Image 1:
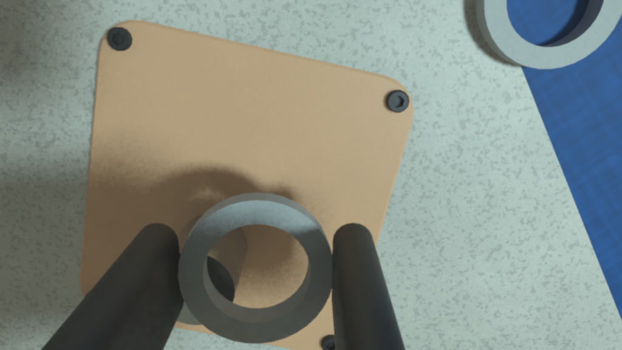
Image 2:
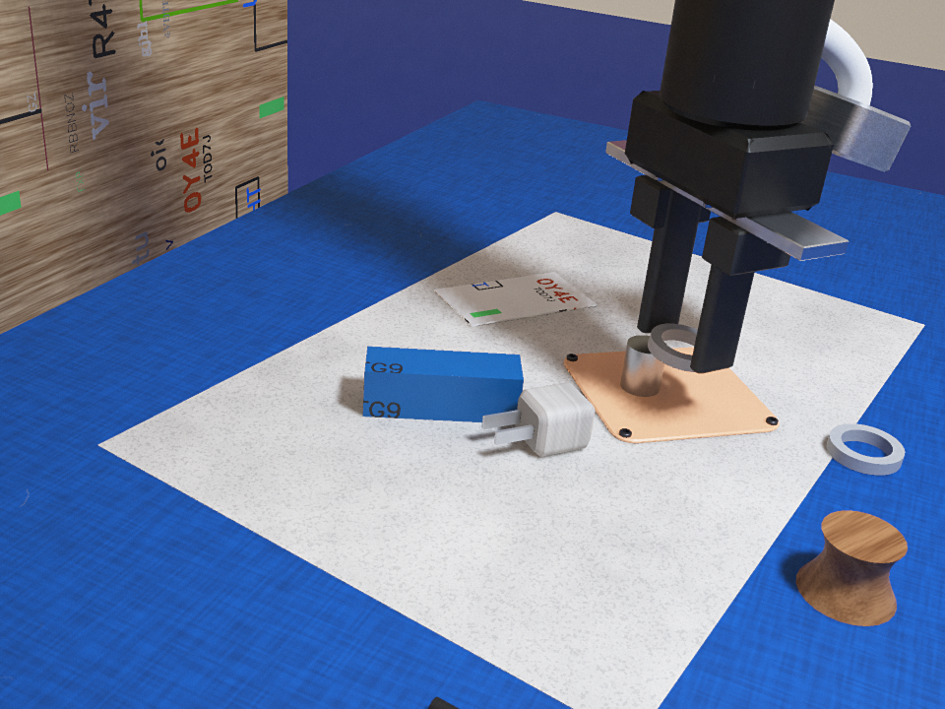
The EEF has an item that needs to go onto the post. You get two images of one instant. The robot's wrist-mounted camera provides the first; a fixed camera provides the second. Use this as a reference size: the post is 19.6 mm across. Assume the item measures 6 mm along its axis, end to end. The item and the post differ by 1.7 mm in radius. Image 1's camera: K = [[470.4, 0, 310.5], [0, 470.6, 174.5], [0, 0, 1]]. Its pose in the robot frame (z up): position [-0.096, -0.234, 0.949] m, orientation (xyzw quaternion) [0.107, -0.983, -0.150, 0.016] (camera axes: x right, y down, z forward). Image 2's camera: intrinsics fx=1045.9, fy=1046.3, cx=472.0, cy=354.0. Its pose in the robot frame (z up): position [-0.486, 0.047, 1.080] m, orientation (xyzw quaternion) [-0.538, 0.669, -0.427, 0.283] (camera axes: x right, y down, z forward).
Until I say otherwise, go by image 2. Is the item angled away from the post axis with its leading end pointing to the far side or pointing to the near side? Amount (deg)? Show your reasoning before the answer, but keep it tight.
If it were straight, the item would be seen about 63° from end-on
It's seen about 62° from end-on
Its back end leans 63 - 62 = 1° to the near side, so its leading end points to the far side
So: Far side, 1°
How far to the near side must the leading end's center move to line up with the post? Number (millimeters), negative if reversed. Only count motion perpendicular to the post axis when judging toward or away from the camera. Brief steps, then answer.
Image 2: leading end at (681, 353), post at (647, 344)
Image 1: leading end at (257, 262), post at (193, 289)
Let g be the gap along the axis, d the offset away from image 2's camera, and s the offset to the right in image 2
s ≈ 16.5 mm
In image 2 it looks -1.2 mm out along the axis: 0.89 g + 0.45 d - 0.01 s = -1.2
In image 1 it looks 10.7 mm across the axis (right is positive): -0.96 d + 0.28 s = 10.7
Solving: g = 2.0 mm, d = -6.3 mm
So: -6.3
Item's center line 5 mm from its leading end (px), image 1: (257, 272)
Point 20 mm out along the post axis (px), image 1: (169, 343)
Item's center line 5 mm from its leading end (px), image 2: (684, 344)
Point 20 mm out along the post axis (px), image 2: (654, 307)
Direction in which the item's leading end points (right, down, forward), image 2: [-0.18, 0.84, 0.52]
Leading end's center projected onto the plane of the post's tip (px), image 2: (680, 356)
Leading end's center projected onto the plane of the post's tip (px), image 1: (258, 258)
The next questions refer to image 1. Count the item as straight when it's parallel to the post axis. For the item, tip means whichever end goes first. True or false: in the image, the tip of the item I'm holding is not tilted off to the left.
False
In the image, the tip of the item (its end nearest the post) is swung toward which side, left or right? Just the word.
left
